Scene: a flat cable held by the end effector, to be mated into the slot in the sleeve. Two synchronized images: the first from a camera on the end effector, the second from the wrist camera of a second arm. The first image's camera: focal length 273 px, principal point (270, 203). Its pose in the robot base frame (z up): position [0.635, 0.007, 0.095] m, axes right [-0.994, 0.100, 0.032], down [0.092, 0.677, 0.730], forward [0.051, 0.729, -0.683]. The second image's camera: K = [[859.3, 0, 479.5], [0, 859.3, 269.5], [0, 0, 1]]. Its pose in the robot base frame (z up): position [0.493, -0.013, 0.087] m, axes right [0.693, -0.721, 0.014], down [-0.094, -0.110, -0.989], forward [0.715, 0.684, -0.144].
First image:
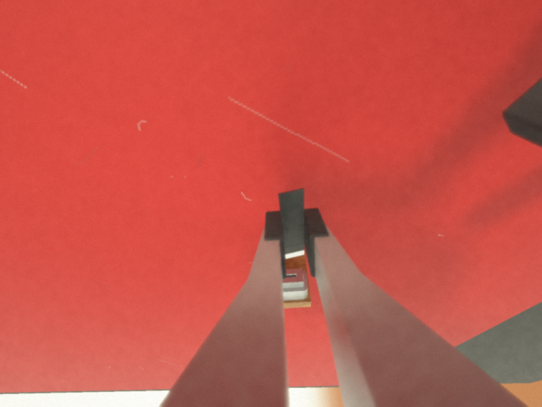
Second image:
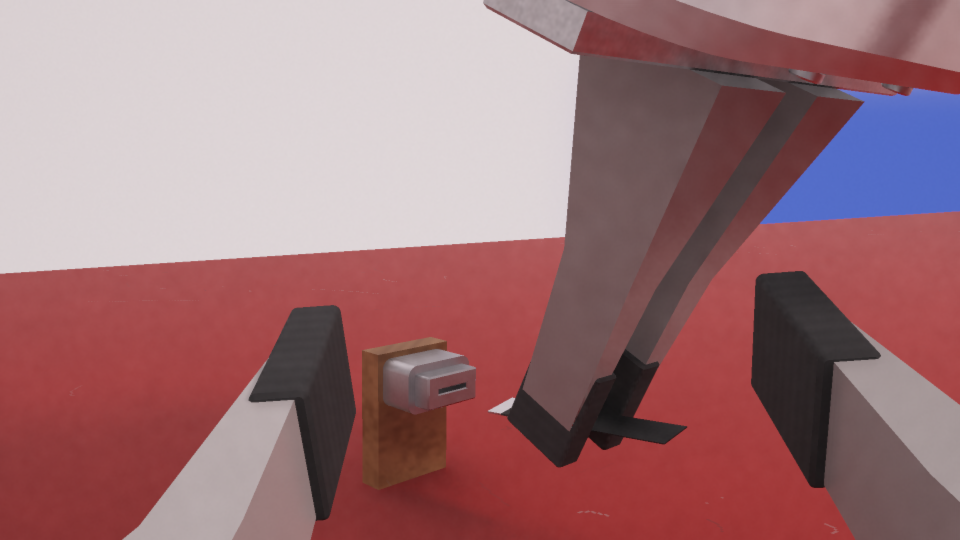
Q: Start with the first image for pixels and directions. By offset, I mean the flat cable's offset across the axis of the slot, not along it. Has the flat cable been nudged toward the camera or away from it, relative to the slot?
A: Toward it
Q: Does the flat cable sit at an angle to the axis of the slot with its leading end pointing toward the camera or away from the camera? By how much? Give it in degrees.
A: away, 5.4°
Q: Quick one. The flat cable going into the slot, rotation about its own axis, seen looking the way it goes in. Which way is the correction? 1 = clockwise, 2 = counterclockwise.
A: 1
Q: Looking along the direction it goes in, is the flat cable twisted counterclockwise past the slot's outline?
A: Yes.
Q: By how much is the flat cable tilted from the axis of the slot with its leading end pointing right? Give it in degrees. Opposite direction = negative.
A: 1.2
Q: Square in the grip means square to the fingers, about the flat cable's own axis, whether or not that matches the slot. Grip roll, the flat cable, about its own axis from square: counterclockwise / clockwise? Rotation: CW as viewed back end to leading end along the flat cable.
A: counterclockwise
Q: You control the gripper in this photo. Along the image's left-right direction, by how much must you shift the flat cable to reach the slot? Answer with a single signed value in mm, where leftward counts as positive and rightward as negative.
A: +4.0 mm
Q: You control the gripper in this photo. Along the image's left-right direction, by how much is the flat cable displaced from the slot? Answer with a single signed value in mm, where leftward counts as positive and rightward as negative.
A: -4.0 mm
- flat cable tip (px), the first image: (294, 256)
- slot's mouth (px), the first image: (287, 275)
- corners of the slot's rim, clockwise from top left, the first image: (278, 275), (296, 274), (296, 276), (278, 277)
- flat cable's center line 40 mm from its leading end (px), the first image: (291, 201)
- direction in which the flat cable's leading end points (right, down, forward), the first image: [0.10, 0.61, 0.79]
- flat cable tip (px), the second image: (500, 405)
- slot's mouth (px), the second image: (453, 388)
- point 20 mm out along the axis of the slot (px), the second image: (512, 406)
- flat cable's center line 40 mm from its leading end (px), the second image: (651, 431)
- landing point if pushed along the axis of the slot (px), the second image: (441, 386)
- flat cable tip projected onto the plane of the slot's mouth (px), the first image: (295, 277)
